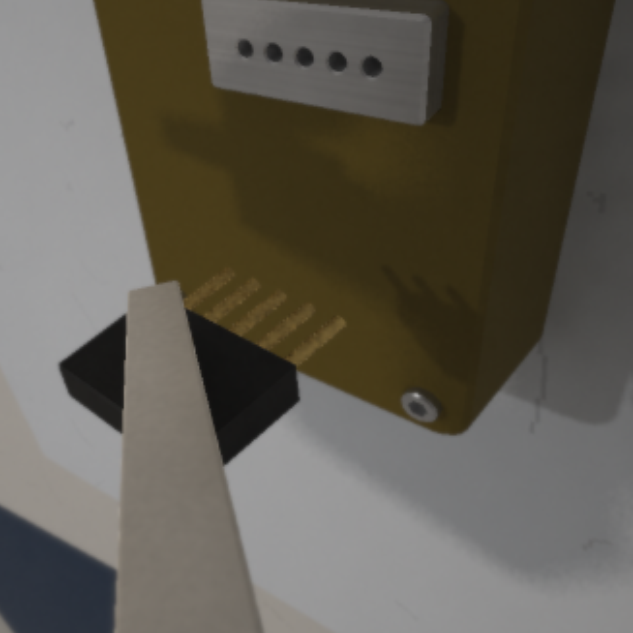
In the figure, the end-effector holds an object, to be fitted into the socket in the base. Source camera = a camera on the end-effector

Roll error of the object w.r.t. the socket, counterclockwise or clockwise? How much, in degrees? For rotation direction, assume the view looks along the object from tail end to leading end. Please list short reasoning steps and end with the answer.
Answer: Across its leading end, its midline runs from [225, 270] to [345, 324]
Matched to the socket, that would run from [225, 268] to [345, 326]
So it's rolled about 2° counterclockwise
So: Counterclockwise, 2°
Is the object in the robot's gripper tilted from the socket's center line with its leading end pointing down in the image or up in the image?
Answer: Down
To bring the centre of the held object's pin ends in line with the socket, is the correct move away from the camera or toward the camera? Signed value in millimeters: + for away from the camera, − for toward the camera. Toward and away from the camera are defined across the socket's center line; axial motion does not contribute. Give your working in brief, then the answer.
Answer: Leading end at [281, 295], socket at [303, 58]
Gap along the axis ≈ 13.4 mm
Pushed straight in, it lands at [356, 223]
Its miss has a component of 71.2 px away from the camera
Scale that way ≈ 7.72 px/mm
Offset = 71.2 / 7.72 = 9.2 mm
So: -9.2
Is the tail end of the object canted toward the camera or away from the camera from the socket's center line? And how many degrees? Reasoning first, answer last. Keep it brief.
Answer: Leading end at [281, 295]
20 mm back along its center line: [134, 412]
If it were straight, that would be at [150, 422]
The difference has a component of 6.6 px away from the camera
At about 4.5 px/mm, that's 6.6 / 4.5 = 1.5 mm
Its tail end leans asin(1.5 / 20) = 4° that way, so its leading end points toward the camera
So: Away, 4°
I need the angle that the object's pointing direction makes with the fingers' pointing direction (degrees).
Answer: 52°
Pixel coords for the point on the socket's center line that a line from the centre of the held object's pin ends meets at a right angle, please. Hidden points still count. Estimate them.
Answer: [216, 127]
